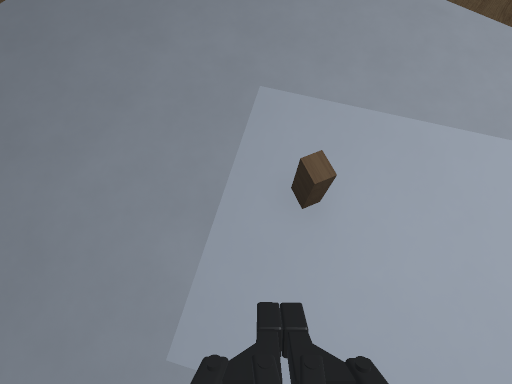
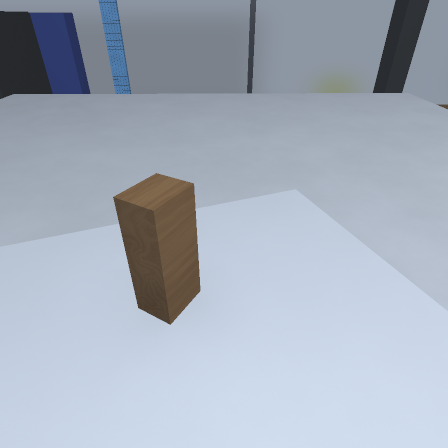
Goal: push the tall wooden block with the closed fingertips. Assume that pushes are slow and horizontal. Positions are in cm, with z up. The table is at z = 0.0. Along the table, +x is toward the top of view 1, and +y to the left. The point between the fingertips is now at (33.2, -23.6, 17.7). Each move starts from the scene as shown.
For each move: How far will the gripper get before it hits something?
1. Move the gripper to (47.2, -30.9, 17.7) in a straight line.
All the way
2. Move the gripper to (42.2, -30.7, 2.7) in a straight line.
All the way
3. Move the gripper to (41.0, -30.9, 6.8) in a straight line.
All the way
